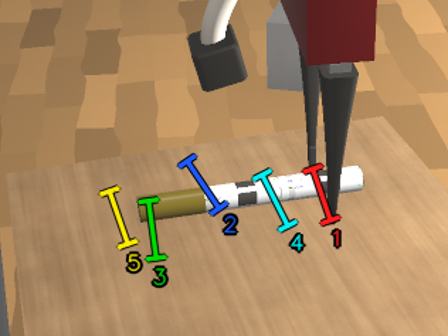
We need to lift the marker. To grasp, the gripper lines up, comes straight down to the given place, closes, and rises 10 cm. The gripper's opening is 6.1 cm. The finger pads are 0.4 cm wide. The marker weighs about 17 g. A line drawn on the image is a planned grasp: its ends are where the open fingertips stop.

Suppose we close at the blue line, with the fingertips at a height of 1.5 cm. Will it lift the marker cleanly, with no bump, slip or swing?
No
